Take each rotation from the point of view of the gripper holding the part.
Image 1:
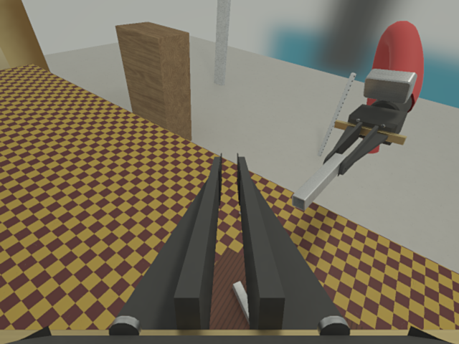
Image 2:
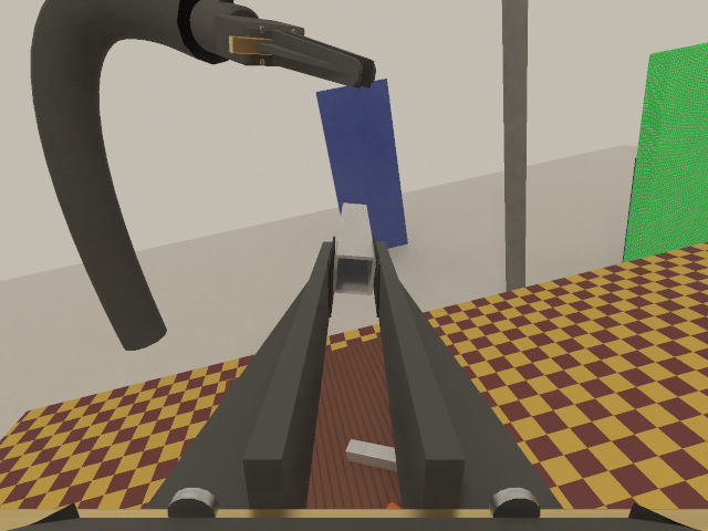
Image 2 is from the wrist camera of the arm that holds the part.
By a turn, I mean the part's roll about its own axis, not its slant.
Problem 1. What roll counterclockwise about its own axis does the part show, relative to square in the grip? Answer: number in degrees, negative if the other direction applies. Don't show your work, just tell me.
-5
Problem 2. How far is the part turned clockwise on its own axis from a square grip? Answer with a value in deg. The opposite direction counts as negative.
+5
